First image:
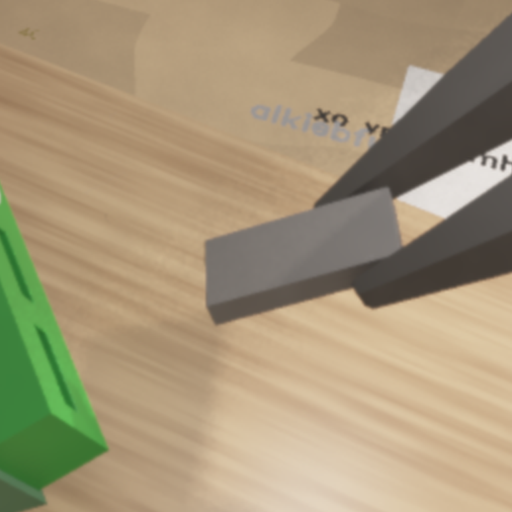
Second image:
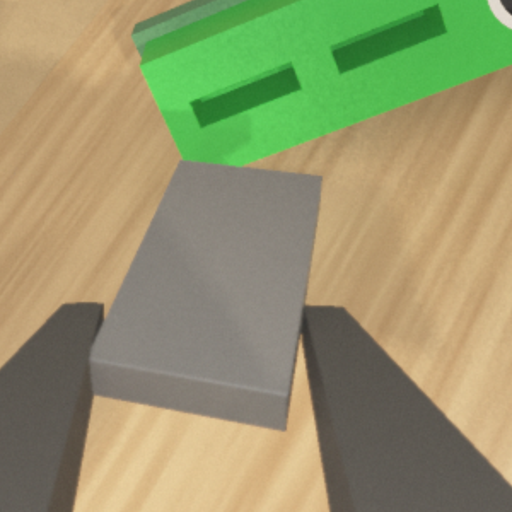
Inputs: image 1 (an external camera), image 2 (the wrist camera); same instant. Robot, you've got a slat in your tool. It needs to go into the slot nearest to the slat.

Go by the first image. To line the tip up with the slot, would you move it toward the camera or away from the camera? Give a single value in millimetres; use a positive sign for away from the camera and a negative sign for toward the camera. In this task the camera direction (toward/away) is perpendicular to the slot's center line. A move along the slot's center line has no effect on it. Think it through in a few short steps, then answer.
The first image: tip at (209, 282), slot at (55, 366)
The second image: tip at (249, 182), slot at (245, 96)
Let g be the gap along the axis, d the offset away from the first image's camera, and s the offset downward in the first image
s ≈ 1.5 mm
In the first image it looks 41.8 mm out along the axis: 0.96 g + 0.26 d = 41.8
In the second image it looks -1.6 mm across the axis (right is positive): 0.69 d - 0.72 s = -1.6
Solving: g = 43.7 mm, d = -0.8 mm
Answer: 0.8

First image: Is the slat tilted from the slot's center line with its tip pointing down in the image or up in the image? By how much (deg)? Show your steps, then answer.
Tip at (209, 282)
30 mm back along its center line: (332, 247)
If it were straight, that would be at (319, 216)
The difference has a component of 33.0 px down in the image
At about 4.34 px/mm, that's 33.0 / 4.34 = 7.6 mm
Its back end leans asin(7.6 / 30) = 15° that way, so its tip points up in the image
Answer: 15° up

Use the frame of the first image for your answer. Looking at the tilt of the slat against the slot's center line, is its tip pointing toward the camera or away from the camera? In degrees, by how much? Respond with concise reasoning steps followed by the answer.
If it were straight, the slat would be seen about 82° from end-on
It's seen about 77° from end-on
Its back end leans 82 - 77 = 5° toward the camera, so its tip points away from the camera
Answer: 5° away

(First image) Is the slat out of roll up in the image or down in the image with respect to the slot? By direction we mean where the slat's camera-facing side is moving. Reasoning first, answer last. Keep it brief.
Across its tip, its midline runs from (204, 272) to (214, 291)
Matched to the slot, that would run from (205, 276) to (213, 287)
So it's rolled about 23° up in the image
Answer: up
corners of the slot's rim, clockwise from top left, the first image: (33, 322), (45, 332), (78, 412), (65, 403)
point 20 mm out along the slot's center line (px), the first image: (123, 326)
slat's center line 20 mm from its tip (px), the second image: (226, 258)
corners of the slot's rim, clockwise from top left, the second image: (189, 102), (291, 62), (301, 89), (201, 128)
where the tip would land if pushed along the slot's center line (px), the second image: (238, 99)
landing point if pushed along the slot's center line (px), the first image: (57, 372)

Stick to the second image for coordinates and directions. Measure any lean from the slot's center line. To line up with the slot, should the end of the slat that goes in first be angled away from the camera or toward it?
away

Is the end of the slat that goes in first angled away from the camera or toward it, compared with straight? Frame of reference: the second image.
toward

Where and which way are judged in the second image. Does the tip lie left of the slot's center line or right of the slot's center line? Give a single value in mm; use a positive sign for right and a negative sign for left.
-1.6
